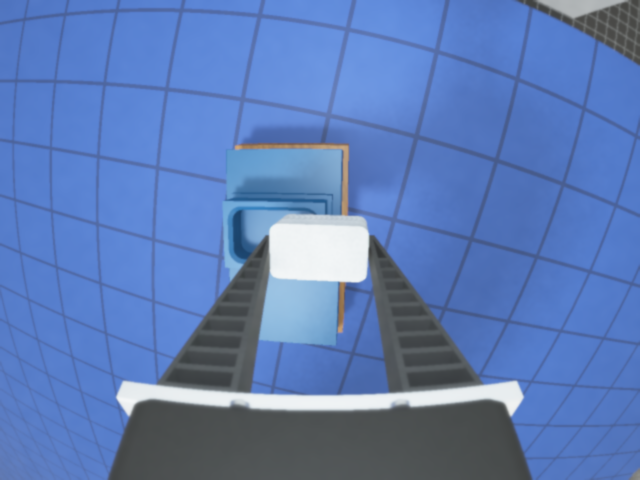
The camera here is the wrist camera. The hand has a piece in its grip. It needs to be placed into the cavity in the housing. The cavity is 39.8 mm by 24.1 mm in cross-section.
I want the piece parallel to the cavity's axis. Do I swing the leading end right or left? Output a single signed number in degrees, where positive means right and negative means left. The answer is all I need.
0

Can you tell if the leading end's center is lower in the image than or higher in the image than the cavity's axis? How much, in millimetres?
Higher, 0.7 mm

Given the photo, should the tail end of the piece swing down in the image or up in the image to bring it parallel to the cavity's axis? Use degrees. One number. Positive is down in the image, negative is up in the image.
0

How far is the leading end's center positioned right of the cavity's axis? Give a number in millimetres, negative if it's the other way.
+24.4

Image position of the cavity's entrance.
(272, 236)

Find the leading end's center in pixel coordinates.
(324, 238)

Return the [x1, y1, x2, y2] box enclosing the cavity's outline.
[231, 210, 315, 263]

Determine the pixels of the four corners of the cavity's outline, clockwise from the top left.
(231, 210), (315, 212), (314, 263), (232, 259)

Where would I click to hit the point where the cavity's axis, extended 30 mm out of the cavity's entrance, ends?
(255, 252)

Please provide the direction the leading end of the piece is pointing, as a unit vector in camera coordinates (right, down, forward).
[0.10, -0.21, 0.97]

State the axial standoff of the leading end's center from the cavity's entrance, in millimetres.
5.4 mm

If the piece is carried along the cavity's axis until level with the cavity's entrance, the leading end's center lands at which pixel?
(325, 236)

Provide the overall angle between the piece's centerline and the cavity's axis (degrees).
0 deg
